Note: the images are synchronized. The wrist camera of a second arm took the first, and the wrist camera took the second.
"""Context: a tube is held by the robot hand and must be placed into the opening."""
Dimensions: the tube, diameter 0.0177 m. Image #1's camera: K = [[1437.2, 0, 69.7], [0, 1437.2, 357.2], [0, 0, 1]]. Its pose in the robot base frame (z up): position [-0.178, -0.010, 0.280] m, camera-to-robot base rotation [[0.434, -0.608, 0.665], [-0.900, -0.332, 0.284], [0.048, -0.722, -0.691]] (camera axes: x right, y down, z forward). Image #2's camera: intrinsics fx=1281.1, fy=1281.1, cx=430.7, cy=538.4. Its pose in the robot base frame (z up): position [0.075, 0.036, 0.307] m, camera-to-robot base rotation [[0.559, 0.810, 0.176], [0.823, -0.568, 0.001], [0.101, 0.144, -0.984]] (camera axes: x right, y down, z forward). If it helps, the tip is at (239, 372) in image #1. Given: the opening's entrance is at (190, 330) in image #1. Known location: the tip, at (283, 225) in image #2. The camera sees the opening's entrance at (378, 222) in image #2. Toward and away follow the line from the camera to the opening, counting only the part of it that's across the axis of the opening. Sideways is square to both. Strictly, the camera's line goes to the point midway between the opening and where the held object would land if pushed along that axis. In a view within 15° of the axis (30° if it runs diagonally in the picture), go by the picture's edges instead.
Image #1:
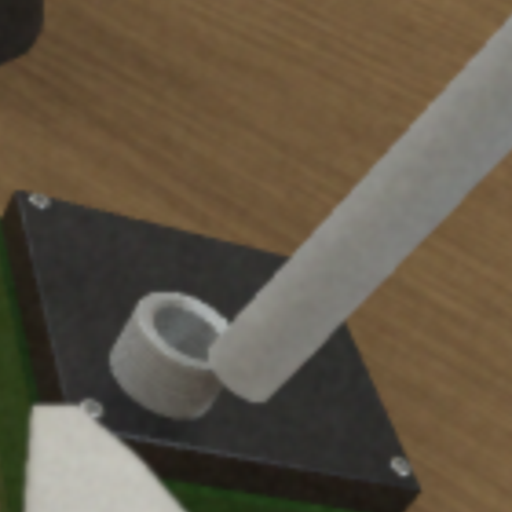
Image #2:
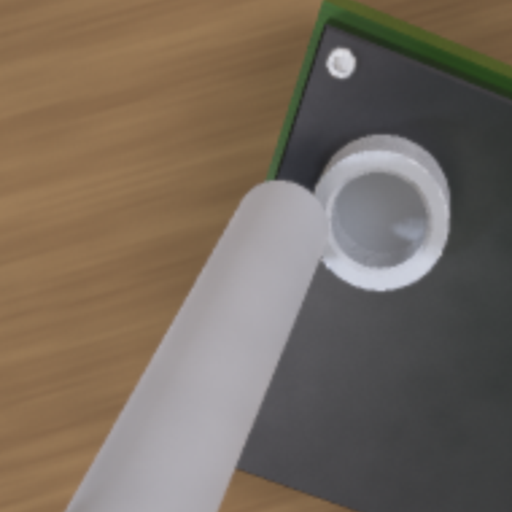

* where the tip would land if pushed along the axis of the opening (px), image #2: (285, 219)
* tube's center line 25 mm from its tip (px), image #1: (308, 298)
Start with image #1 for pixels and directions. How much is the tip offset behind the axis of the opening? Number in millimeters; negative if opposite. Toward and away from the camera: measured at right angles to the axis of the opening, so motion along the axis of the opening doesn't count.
-10
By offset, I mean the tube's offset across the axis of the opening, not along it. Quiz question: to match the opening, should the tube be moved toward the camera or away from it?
Away from it
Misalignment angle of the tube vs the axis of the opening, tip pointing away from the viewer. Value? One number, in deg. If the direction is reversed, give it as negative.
-5
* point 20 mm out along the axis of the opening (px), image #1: (230, 267)
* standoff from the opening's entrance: 4 mm
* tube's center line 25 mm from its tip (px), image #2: (255, 282)
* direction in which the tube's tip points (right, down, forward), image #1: [-0.55, 0.65, 0.52]
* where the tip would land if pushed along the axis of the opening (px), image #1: (230, 385)
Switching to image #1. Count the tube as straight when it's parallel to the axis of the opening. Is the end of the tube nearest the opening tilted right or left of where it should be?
left
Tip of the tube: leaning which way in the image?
Left
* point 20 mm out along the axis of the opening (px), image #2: (371, 250)
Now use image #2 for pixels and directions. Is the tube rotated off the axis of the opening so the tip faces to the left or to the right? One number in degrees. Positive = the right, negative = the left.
0
